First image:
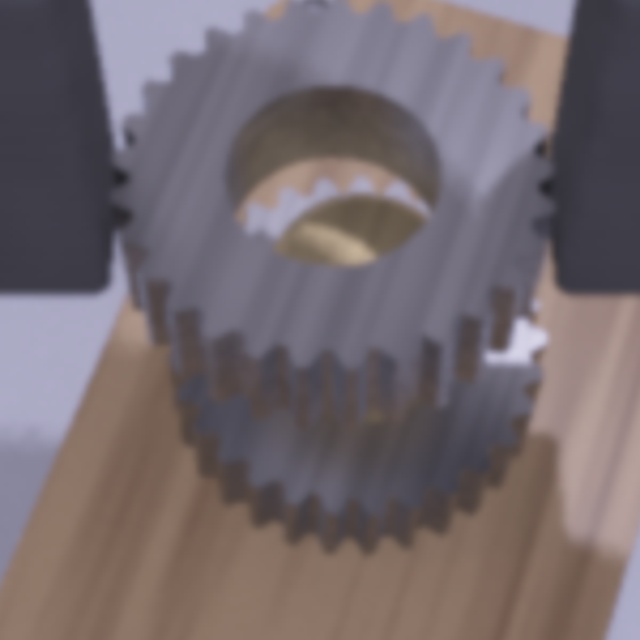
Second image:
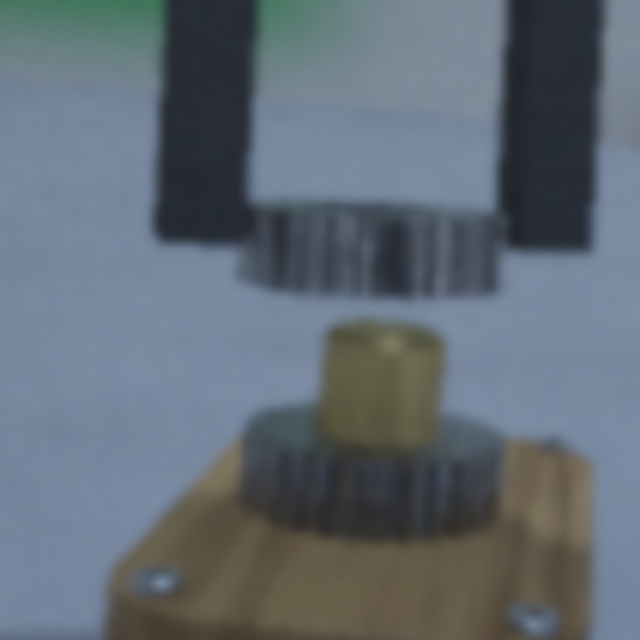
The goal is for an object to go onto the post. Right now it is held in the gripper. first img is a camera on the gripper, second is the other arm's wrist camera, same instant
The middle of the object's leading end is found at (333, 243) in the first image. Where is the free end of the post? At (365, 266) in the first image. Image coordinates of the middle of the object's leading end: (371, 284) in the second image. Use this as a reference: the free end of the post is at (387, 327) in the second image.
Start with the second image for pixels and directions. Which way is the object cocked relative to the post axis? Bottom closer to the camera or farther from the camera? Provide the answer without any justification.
Closer

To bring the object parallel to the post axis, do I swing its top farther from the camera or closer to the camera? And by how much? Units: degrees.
Closer, 2°

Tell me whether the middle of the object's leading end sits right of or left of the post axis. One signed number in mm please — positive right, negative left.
-2.1

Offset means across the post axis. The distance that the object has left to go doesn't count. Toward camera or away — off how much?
1.4 mm toward the camera.

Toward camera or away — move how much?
1.4 mm away from the camera.

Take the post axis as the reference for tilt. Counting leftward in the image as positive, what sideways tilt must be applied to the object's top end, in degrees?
-3°
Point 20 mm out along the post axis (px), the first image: (382, 102)
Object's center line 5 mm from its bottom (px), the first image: (333, 201)
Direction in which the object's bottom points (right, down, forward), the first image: [0.00, 0.45, 0.89]
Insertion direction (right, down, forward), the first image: [-0.04, 0.41, 0.91]
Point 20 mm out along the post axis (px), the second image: (405, 143)
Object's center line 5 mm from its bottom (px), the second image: (374, 237)
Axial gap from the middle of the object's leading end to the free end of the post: 4.7 mm
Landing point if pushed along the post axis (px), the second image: (367, 328)
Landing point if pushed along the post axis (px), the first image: (331, 278)
